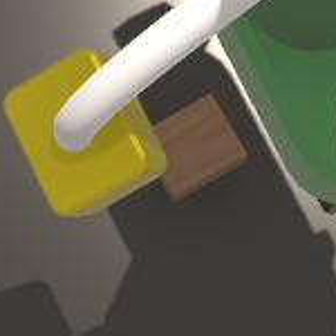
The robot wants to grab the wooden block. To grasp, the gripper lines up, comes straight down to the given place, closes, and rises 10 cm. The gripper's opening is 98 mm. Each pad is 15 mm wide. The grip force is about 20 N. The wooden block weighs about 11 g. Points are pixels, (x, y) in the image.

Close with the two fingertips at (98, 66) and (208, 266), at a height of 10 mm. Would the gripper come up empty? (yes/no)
no
